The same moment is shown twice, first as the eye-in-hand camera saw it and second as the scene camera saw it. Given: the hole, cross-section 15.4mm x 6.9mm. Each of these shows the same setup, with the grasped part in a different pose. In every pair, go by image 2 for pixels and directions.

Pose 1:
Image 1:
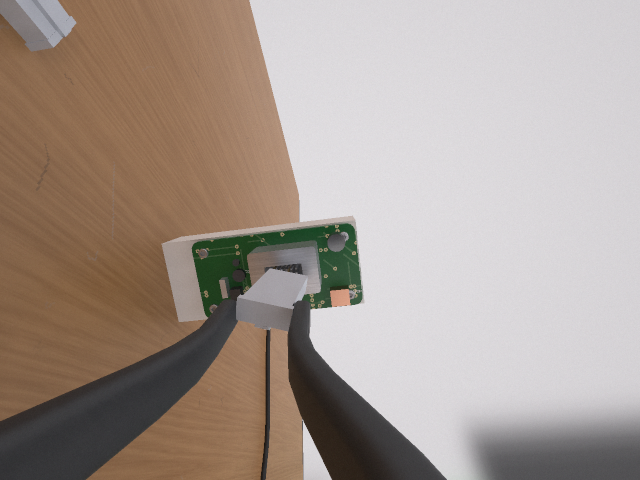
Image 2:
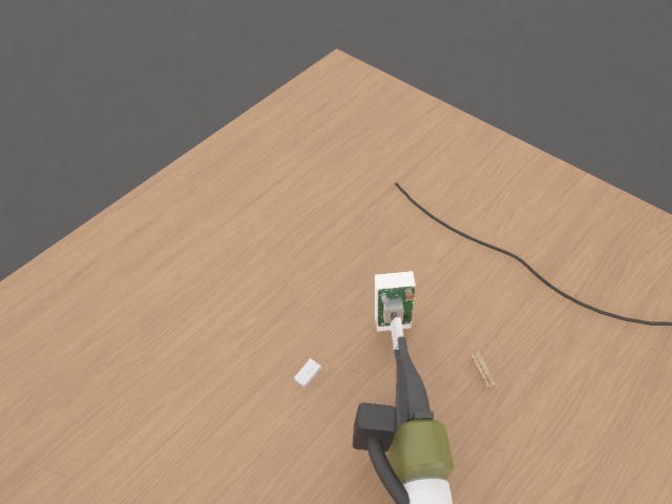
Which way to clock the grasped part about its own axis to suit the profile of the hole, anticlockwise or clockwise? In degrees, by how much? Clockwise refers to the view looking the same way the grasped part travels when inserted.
16° anticlockwise
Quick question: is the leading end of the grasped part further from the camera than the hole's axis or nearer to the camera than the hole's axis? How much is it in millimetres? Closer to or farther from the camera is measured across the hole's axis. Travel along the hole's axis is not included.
2.7 mm nearer
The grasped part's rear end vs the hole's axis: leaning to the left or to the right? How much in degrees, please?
1° left
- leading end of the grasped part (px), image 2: (395, 320)
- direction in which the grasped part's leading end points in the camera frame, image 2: [-0.08, -0.85, 0.52]
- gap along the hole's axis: 7.3 mm

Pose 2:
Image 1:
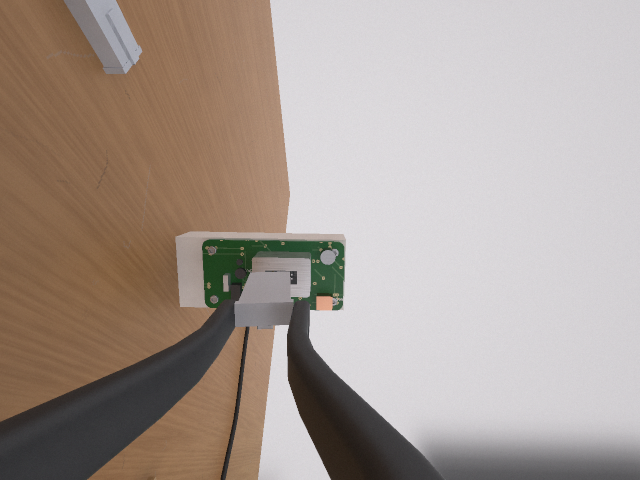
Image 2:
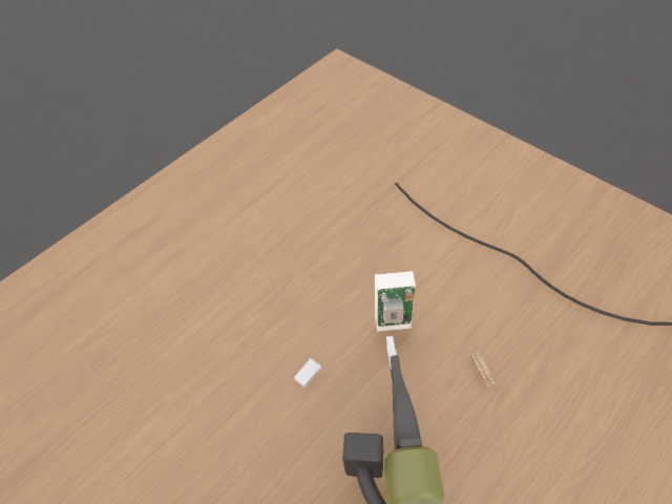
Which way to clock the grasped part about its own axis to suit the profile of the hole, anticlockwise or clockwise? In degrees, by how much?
0°
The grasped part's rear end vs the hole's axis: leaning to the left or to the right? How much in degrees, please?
1° right
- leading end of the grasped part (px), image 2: (389, 340)
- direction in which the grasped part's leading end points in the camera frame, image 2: [-0.08, -0.72, 0.68]
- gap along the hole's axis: 28.0 mm

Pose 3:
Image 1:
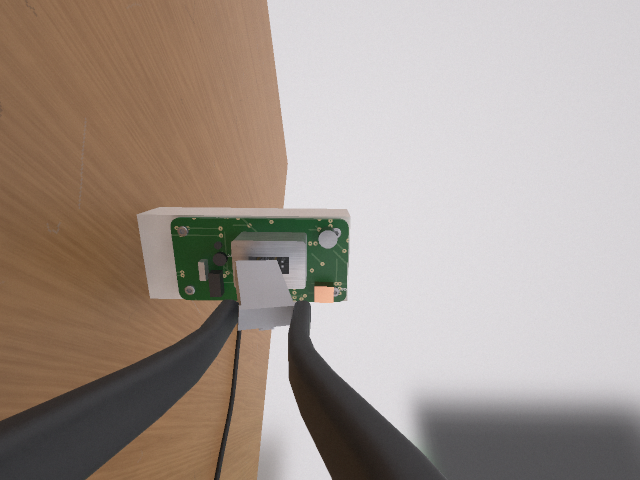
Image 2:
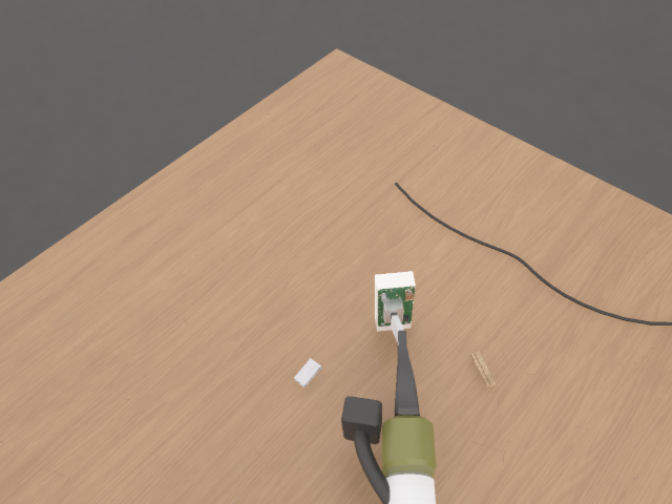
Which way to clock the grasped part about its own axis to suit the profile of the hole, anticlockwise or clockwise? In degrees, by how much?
7° anticlockwise
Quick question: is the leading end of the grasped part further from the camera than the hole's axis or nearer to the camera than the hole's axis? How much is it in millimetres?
4.2 mm further
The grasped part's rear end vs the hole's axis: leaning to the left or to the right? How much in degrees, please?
10° right
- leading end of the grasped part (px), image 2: (393, 320)
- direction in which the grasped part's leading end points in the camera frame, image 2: [-0.19, -0.54, 0.82]
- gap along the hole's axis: 3.3 mm

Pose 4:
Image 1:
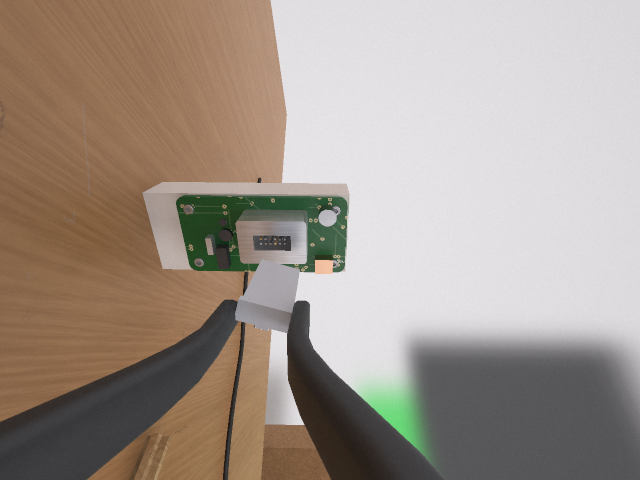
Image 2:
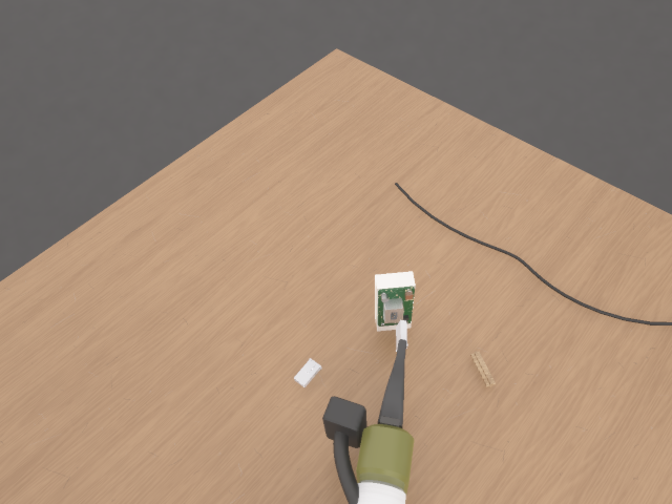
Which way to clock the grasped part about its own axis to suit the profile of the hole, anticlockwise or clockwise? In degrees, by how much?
16° anticlockwise
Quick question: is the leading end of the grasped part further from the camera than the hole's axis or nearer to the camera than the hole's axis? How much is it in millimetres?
3.5 mm nearer
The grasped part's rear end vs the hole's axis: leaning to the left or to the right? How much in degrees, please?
7° left
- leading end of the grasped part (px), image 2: (401, 323)
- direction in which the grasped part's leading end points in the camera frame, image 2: [0.05, -0.80, 0.59]
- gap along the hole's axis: 12.2 mm

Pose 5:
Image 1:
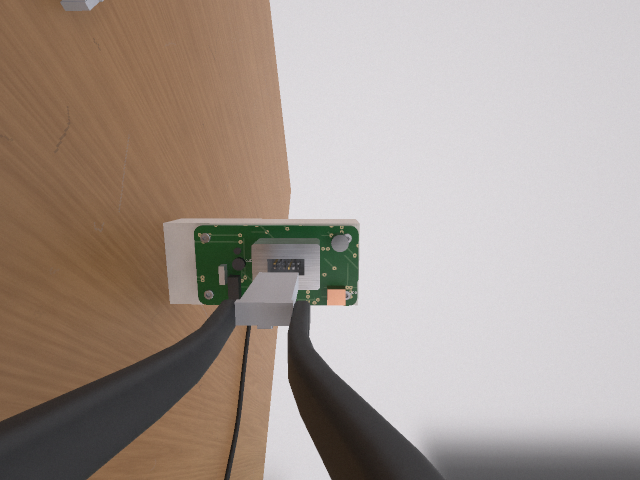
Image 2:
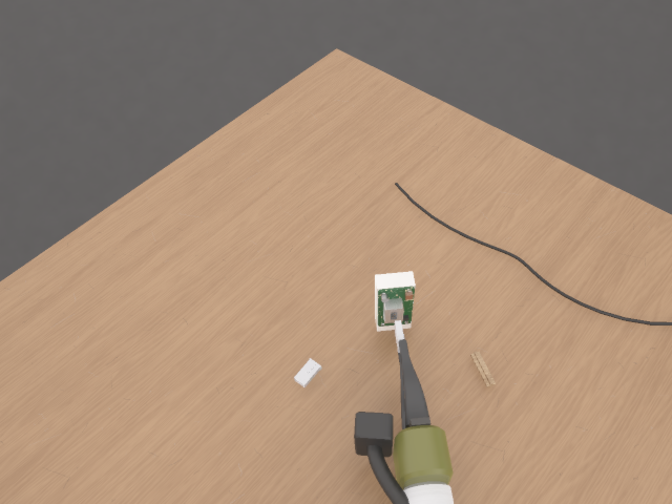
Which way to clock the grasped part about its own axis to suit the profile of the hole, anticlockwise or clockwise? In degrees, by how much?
0°
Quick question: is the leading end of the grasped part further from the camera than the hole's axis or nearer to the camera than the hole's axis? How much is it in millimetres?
1.9 mm further
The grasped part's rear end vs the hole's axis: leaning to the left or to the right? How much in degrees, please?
0°
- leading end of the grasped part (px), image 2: (397, 324)
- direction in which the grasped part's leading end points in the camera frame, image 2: [-0.08, -0.80, 0.59]
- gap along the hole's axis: 9.1 mm

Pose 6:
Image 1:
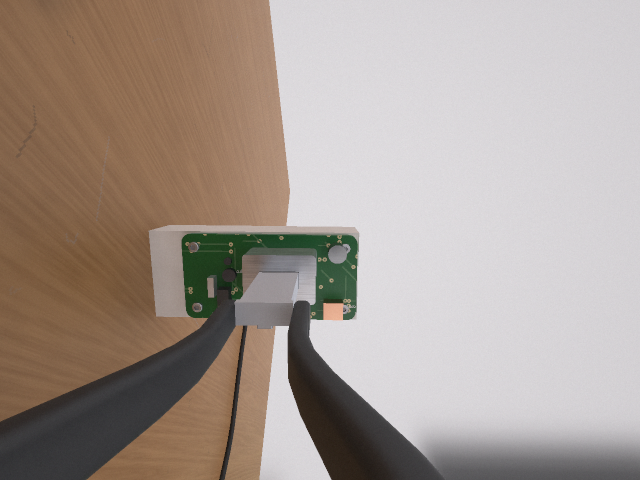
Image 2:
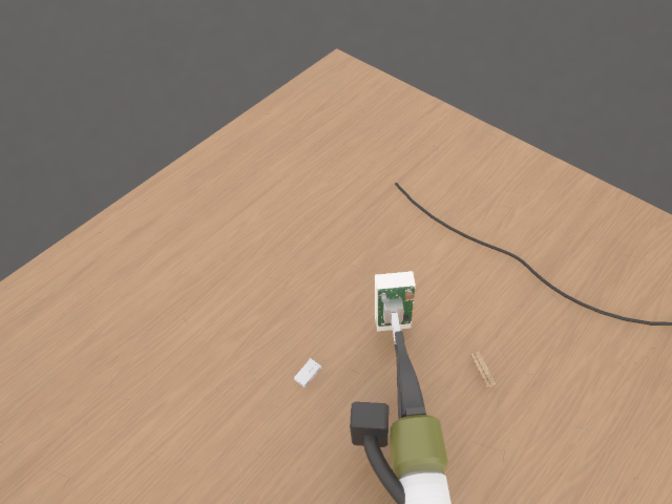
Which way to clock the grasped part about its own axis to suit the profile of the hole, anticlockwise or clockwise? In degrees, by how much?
0°
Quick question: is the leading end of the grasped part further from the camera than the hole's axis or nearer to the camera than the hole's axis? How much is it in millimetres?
0.0 mm
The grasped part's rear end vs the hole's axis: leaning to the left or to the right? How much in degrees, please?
0°
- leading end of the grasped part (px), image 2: (394, 316)
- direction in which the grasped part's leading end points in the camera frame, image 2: [-0.08, -0.80, 0.59]
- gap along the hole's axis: 0.2 mm
